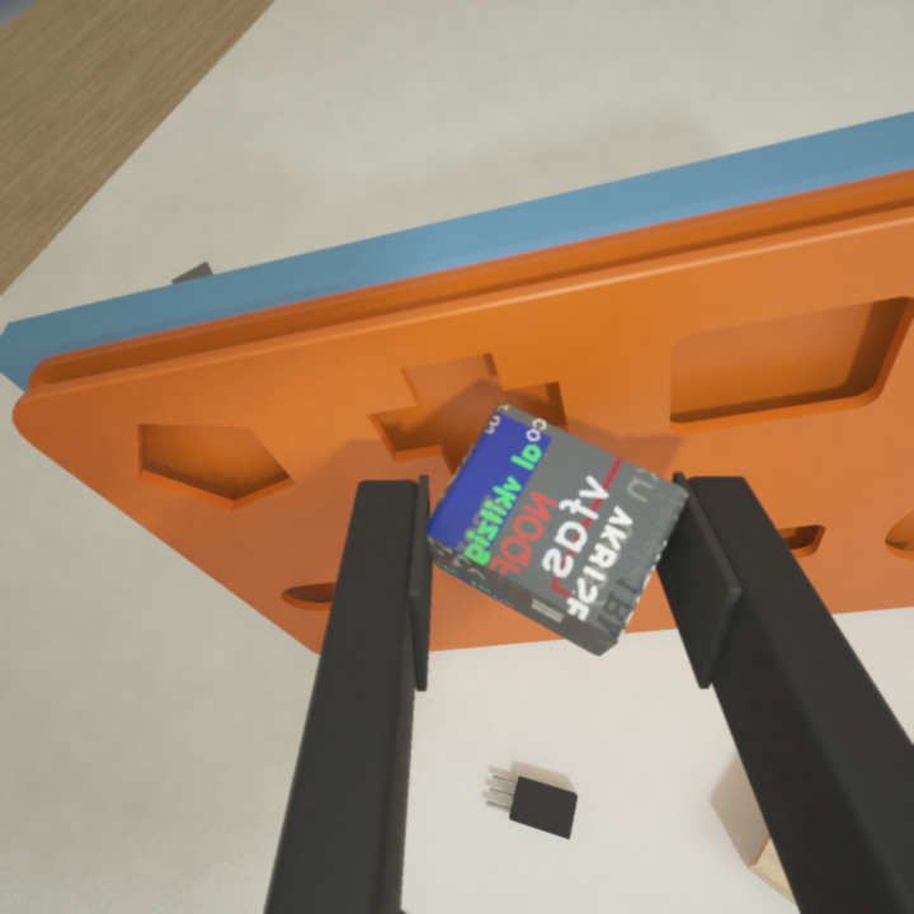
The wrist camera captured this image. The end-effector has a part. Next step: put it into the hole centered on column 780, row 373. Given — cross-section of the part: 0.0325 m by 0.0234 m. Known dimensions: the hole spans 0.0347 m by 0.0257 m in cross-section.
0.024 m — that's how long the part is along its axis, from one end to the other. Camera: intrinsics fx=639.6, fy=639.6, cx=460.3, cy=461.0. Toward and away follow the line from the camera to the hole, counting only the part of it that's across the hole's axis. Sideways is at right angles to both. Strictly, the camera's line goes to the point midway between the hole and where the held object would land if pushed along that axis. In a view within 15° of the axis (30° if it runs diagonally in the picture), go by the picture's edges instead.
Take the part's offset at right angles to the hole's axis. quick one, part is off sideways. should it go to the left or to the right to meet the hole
to the right
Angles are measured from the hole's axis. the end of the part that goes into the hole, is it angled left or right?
right
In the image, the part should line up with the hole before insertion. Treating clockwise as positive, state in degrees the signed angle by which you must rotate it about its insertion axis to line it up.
-14°
